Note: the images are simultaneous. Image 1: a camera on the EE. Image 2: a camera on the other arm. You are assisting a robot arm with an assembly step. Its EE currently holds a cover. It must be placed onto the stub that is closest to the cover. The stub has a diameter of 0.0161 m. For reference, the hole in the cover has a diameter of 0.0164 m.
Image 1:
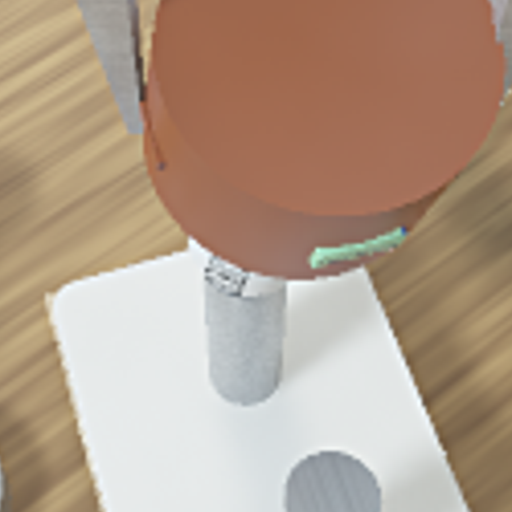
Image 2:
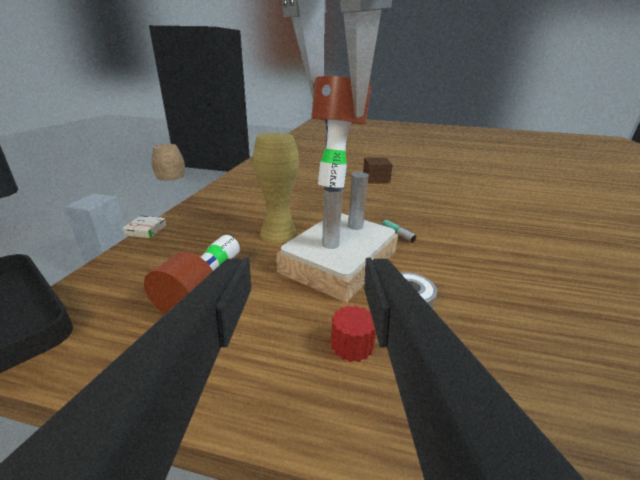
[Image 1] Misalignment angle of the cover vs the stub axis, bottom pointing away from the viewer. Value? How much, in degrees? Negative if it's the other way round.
11
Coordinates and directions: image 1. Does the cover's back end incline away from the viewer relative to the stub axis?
no
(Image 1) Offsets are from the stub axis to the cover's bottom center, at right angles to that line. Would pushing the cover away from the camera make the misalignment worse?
Yes
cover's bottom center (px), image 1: [248, 239]
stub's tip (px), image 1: [244, 259]
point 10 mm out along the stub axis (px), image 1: [244, 233]
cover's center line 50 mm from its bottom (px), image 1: [290, 139]
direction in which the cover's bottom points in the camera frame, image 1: [-0.03, 0.32, 0.95]
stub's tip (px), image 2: [333, 188]
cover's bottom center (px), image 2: [330, 185]
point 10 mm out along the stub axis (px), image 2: [334, 177]
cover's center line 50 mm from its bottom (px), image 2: [338, 122]
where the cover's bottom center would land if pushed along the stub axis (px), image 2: [330, 189]
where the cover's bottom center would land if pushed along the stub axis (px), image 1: [247, 247]
